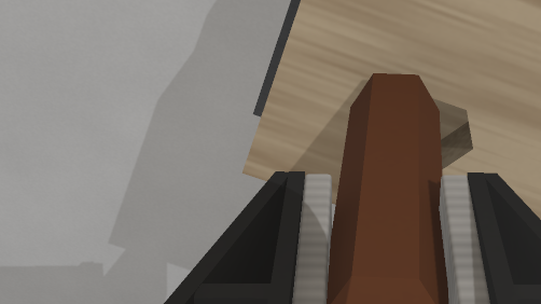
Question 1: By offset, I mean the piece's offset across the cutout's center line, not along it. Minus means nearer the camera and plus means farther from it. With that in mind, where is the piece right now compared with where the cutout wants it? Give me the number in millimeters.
-4.6 mm

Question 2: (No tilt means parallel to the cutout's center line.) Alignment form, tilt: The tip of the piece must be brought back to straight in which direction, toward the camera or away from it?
The tip must be brought back 2° toward the camera.

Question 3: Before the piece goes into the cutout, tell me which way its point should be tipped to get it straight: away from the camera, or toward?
Toward

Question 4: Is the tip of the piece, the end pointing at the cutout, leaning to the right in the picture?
No

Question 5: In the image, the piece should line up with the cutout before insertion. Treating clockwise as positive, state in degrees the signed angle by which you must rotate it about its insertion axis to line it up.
+18°

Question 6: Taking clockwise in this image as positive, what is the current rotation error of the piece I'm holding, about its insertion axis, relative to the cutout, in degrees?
-18°

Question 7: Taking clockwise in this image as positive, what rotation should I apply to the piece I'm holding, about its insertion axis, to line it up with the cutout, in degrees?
+18°

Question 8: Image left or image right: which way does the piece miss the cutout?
Image left
